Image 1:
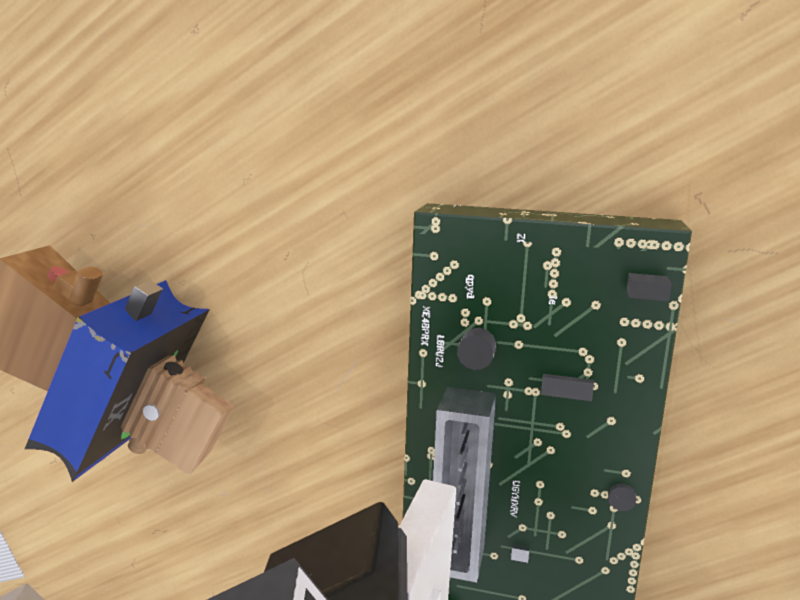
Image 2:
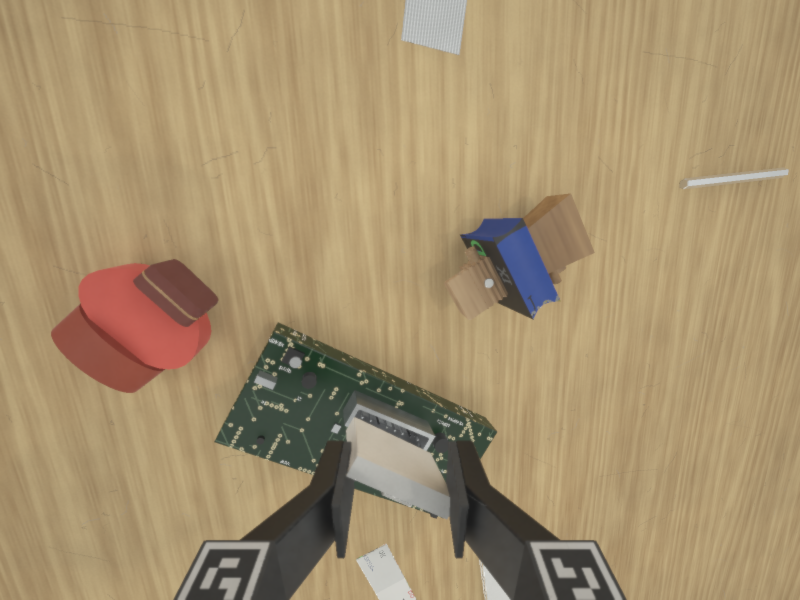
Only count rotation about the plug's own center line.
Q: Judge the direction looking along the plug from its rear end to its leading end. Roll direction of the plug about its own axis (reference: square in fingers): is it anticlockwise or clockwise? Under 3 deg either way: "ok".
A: Clockwise
